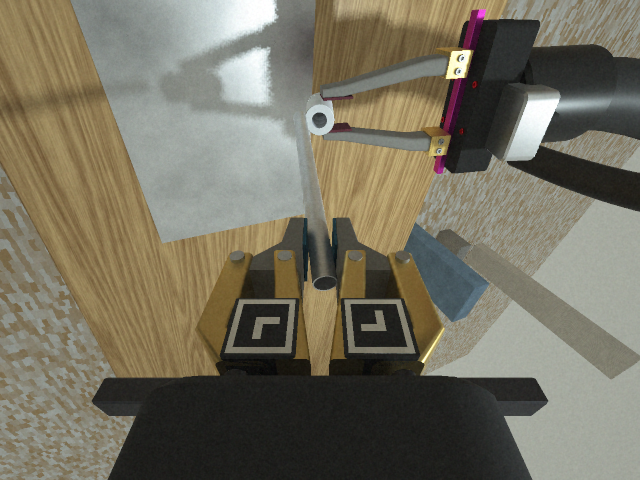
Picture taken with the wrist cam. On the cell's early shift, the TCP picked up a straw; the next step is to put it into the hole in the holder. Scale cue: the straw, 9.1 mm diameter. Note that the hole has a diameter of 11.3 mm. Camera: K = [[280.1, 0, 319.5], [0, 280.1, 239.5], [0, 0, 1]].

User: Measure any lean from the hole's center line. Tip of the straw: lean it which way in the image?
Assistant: Right
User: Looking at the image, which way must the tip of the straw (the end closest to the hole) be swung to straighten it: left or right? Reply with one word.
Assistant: right
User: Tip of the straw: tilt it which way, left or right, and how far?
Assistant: 7.1° to the right
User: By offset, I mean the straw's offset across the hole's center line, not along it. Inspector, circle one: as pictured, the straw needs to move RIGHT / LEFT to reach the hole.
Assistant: Right
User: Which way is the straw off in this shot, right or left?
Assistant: It's off to the left.
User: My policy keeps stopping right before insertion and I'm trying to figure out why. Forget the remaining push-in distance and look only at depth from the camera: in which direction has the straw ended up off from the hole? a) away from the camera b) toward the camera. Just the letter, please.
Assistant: b
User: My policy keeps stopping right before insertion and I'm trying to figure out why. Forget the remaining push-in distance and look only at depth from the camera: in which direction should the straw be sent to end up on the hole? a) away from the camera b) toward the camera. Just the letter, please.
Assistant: a
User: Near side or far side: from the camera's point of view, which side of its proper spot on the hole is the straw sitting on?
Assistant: Near side
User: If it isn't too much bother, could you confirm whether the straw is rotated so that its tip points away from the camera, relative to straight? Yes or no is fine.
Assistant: No
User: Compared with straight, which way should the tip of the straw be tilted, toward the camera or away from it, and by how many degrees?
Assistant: Away from the camera, 5.5°
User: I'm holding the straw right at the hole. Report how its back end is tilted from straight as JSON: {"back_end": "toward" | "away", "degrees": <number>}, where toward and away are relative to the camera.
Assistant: {"back_end": "away", "degrees": 5.5}
